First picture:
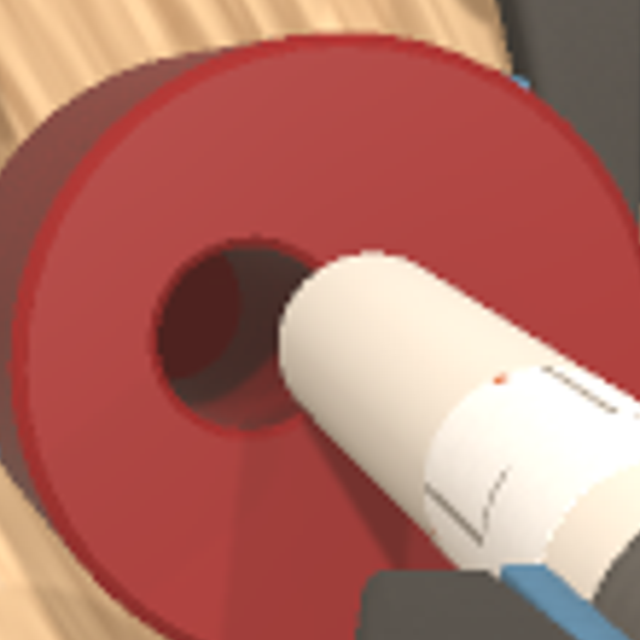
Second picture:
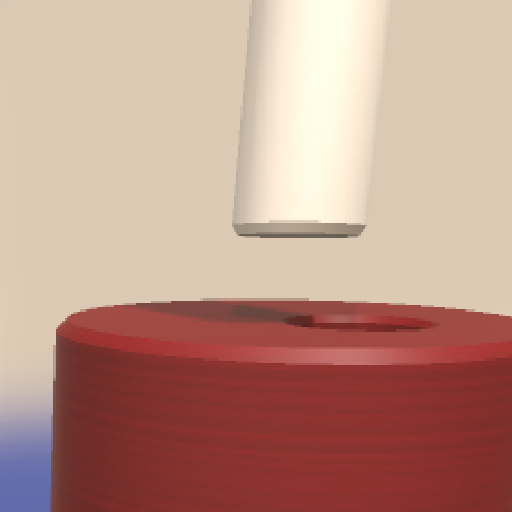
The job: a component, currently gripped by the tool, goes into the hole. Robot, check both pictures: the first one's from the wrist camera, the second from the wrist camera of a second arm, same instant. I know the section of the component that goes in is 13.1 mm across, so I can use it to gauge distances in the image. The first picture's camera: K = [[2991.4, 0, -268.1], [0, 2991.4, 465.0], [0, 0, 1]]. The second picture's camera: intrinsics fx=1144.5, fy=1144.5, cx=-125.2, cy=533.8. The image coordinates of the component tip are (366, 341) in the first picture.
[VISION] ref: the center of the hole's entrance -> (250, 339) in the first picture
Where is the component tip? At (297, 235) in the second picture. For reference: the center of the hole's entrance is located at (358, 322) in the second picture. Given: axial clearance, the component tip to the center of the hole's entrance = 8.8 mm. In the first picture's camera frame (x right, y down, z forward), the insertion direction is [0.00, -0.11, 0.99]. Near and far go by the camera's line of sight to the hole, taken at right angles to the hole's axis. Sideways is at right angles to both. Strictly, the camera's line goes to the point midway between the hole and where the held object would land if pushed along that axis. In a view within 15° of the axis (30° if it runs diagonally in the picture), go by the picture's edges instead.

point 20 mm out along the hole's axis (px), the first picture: (301, 359)
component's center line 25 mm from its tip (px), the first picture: (442, 402)
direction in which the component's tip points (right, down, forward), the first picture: [0.01, -0.20, 0.98]
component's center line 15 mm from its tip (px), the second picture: (312, 82)
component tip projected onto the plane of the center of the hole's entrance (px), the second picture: (289, 321)
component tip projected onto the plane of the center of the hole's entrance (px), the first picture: (341, 333)
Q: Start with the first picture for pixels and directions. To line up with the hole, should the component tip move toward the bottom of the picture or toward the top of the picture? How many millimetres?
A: 0.4 mm down
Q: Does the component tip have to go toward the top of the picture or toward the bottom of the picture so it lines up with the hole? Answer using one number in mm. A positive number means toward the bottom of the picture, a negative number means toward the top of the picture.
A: 0.4
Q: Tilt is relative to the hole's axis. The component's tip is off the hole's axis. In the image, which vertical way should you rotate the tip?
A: Down
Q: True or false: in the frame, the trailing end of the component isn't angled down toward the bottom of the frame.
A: False
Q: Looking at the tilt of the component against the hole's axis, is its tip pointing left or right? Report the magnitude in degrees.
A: 0.7° right
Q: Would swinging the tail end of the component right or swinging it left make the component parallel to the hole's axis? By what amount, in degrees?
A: 0.7° right
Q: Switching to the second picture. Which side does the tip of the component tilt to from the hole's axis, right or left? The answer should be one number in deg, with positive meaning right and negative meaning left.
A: -0.3
